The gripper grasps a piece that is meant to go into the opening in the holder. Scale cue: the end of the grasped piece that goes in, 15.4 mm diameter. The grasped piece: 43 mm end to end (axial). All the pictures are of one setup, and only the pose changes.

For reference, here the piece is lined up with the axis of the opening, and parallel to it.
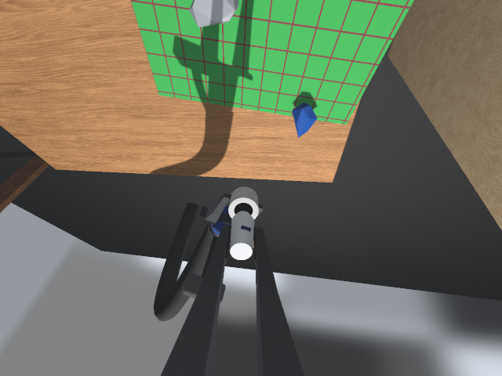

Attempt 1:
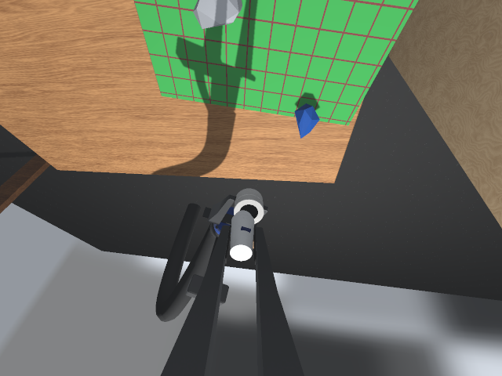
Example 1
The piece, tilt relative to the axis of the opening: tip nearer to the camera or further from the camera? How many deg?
nearer, 3°
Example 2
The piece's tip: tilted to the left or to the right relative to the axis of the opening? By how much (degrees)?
0°
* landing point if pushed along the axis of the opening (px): (243, 210)

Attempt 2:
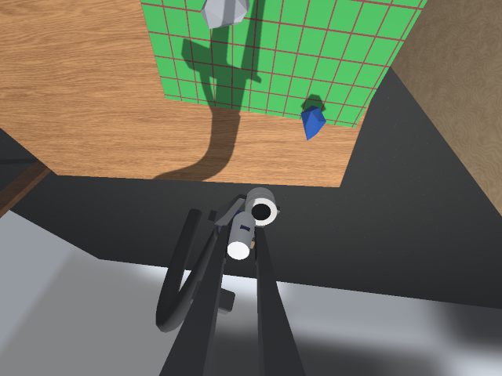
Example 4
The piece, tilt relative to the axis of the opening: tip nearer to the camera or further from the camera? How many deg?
0°
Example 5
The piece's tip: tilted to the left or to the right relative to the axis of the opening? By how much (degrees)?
right, 6°
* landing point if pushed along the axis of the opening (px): (245, 217)

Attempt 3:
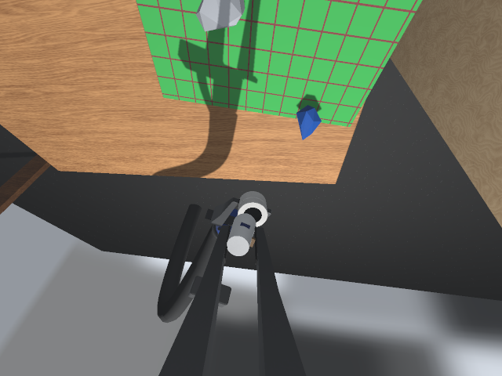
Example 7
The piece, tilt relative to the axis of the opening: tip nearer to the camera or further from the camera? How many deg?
further, 10°
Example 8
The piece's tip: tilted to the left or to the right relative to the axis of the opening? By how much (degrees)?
right, 6°
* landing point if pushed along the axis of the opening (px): (246, 213)

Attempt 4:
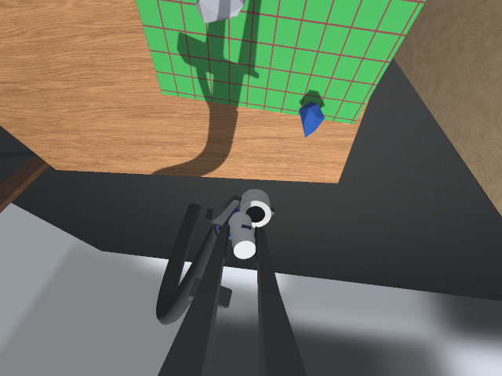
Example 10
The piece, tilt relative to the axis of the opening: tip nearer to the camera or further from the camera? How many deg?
further, 3°
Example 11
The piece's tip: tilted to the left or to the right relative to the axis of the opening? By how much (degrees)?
left, 8°
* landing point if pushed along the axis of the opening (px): (239, 217)
